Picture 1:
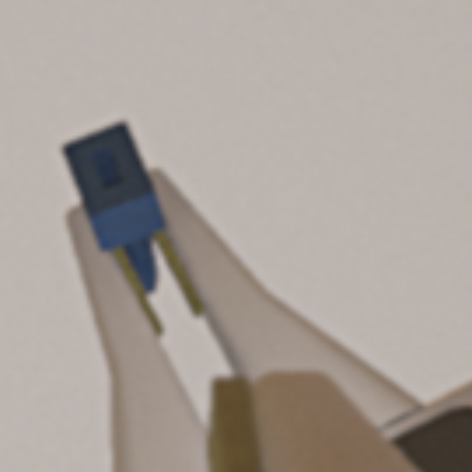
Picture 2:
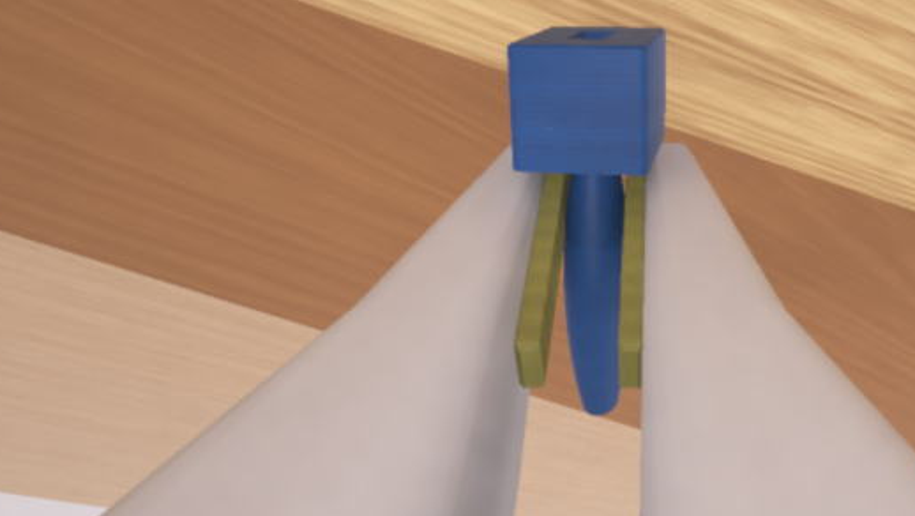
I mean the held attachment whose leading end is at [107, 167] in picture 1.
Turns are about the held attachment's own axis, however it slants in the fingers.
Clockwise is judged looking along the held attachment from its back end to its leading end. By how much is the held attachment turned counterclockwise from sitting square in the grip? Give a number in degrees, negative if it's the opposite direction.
7
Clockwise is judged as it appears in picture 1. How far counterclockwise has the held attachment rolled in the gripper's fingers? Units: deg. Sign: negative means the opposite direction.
-7
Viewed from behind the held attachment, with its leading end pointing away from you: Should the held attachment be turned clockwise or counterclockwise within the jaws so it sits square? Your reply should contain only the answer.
Clockwise
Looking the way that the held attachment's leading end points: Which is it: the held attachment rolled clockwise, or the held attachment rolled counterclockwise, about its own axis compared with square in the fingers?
Counterclockwise
